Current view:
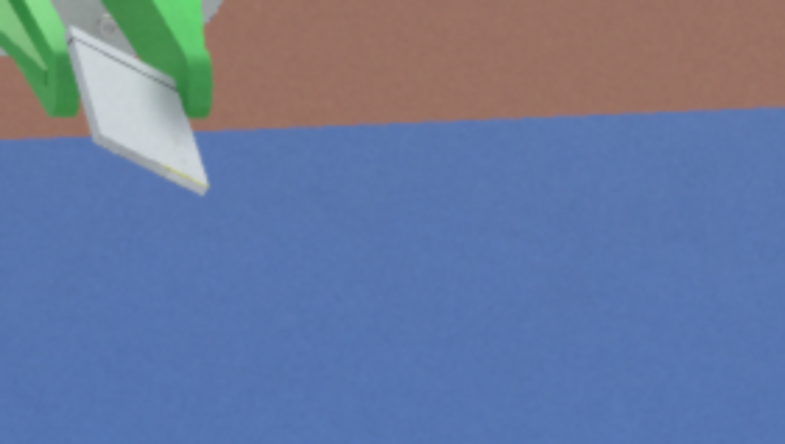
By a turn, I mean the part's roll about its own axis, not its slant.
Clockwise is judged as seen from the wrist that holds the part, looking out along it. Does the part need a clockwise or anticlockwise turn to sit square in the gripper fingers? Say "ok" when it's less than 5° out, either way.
Clockwise
